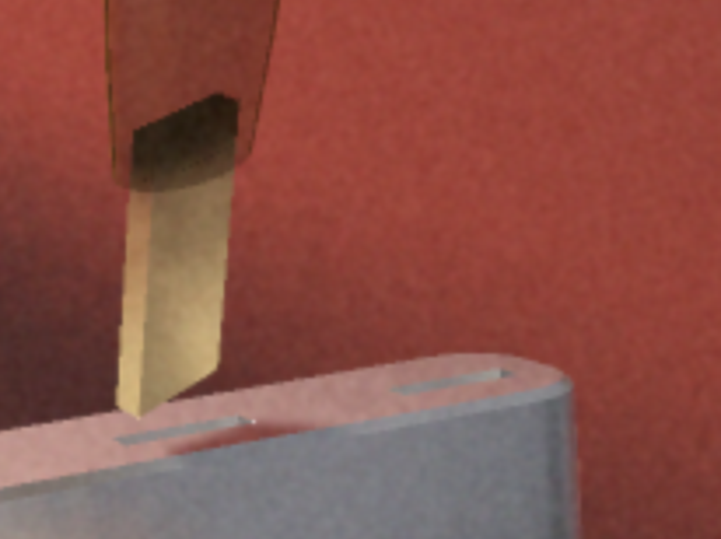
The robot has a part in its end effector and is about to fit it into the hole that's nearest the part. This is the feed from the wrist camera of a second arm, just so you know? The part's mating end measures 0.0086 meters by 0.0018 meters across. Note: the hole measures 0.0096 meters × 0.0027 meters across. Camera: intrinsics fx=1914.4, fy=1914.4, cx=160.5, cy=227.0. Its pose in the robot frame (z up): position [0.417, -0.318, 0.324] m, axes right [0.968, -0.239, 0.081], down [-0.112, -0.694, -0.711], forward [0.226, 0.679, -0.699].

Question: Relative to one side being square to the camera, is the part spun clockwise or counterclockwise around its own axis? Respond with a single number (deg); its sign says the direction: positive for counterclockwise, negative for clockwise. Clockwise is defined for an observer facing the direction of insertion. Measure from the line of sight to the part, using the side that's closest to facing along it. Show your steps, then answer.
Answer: Across its tip, its midline runs from (158, 384) to (178, 393)
Square to the camera, that would run from (155, 387) to (180, 389)
So it's rolled about 36° clockwise
Answer: -36

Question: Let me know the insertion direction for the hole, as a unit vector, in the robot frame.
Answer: [0.00, -0.61, -0.79]

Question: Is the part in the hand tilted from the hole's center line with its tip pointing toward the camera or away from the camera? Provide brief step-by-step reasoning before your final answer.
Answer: If it were straight, the part would be seen about 77° from end-on
It's seen about 58° from end-on
Its back end leans 77 - 58 = 19° toward the camera, so its tip points away from the camera
Answer: away

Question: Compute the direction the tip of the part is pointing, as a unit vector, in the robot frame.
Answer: [-0.05, -0.29, -0.95]

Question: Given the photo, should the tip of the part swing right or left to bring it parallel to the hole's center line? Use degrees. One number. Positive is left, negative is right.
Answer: -8

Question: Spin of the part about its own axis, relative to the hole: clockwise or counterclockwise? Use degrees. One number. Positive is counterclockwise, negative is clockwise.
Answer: 29

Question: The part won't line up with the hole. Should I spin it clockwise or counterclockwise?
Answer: Spin it 29° clockwise.

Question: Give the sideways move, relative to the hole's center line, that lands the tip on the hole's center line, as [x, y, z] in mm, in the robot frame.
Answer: [1.3, 1.7, -1.3]
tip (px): (168, 388)
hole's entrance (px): (183, 430)
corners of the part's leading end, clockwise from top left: (119, 408), (195, 361), (214, 370), (139, 417)
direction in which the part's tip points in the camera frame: [-0.06, 0.89, 0.46]
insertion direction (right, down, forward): [0.08, 0.99, 0.14]
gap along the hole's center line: 3.5 mm
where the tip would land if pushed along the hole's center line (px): (172, 439)
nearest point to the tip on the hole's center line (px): (179, 380)
